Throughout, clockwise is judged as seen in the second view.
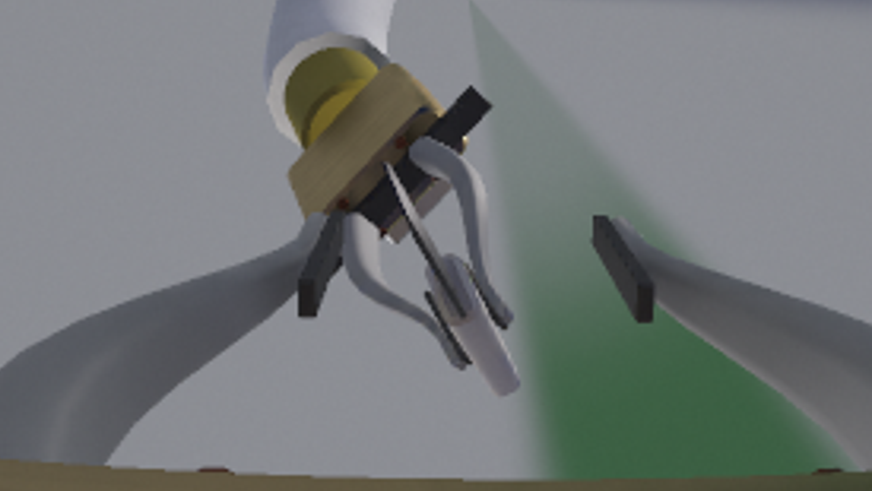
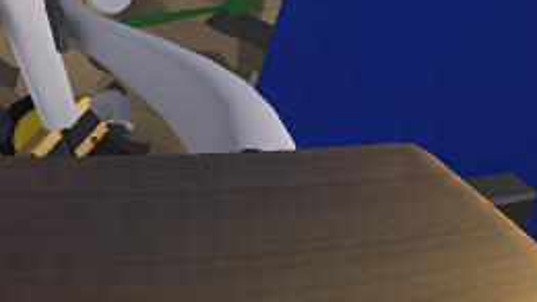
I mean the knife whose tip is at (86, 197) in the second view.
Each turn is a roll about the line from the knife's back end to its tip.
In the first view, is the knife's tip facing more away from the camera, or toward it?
Toward
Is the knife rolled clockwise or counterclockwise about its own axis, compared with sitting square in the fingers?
Counterclockwise
